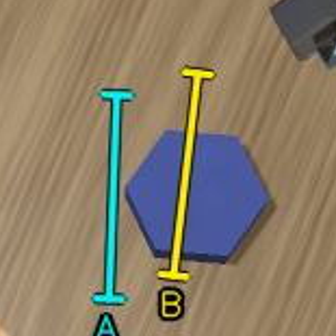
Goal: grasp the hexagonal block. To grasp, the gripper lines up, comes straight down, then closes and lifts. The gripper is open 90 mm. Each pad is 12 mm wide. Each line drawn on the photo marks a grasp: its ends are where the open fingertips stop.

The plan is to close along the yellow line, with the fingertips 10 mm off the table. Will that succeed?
Yes.
